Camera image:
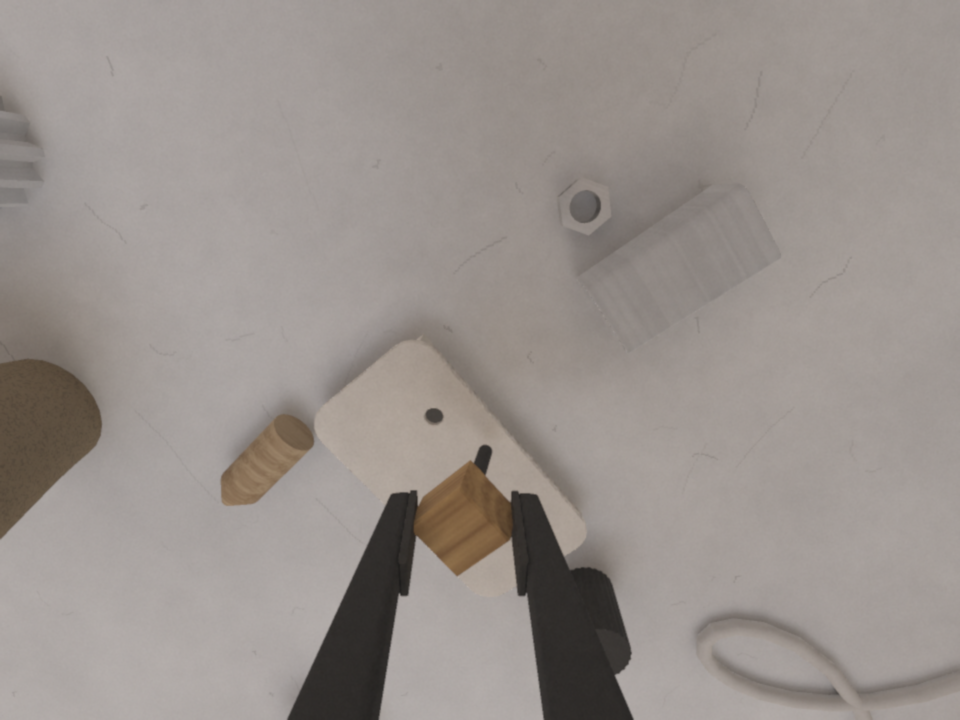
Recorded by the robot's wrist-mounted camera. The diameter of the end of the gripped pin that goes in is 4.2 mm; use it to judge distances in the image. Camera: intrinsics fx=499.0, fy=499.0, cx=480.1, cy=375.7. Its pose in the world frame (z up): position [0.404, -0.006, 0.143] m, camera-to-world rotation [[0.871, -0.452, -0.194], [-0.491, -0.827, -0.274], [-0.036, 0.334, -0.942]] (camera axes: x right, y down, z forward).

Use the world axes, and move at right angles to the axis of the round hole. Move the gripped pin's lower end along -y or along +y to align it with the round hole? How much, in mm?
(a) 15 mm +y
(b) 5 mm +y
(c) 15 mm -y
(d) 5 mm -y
a

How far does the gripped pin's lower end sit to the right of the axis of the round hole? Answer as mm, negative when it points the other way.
17

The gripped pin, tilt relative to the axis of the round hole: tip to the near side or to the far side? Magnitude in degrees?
far side, 1.4°

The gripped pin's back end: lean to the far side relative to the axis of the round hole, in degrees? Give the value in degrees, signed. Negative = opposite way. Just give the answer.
-1.4

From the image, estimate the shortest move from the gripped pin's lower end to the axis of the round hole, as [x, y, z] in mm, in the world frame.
[-9.6, 14.6, 0.0]

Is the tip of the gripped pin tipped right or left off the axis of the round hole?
right

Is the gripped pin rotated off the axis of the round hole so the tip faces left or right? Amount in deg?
right, 6.9°

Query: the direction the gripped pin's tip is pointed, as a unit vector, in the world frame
[0.08, -0.09, -0.99]

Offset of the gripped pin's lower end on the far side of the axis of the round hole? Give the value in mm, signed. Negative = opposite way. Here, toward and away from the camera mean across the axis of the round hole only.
5

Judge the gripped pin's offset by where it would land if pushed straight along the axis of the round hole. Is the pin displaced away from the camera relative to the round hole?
Yes
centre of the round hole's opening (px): (433, 416)
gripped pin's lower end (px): (485, 451)
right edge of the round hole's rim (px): (443, 418)
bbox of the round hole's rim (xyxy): [424, 408, 443, 425]
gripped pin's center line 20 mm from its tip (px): (474, 485)
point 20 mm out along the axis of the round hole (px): (424, 448)
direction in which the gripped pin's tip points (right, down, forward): [0.15, -0.29, 0.95]
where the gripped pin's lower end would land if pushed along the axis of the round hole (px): (485, 441)
